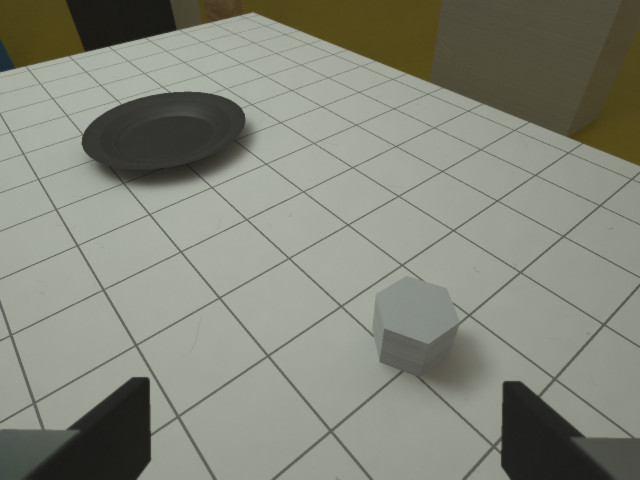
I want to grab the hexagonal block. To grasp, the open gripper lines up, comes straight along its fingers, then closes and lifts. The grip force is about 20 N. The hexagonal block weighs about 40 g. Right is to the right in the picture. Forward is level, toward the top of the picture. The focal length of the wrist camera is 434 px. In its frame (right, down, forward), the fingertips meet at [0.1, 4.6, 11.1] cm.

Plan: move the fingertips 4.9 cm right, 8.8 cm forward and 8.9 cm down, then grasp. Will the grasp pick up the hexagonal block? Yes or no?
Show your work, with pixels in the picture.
Open fingertips: [333, 334] and [498, 335]
Their height above the table: 1.9 cm
Way in: clear.
The fingers overlap it by 2.0 cm from their tips.
Width at the pads: 4.0 cm
Once gripped, the pads press on it head-on.
Weight: about 40 g
Center of mass: [412, 325]
The pads can hold that.
Answer: Yes

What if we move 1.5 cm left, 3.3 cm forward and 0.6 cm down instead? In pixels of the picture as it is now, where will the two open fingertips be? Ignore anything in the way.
[139, 325] and [415, 327]

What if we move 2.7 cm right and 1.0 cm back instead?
[253, 459] and [630, 465]

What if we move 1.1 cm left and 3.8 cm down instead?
[153, 472] and [433, 477]

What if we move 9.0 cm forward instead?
[214, 203] and [432, 203]

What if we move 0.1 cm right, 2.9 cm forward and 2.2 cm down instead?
[195, 364] and [458, 367]

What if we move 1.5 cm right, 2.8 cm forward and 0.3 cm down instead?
[229, 331] and [519, 333]
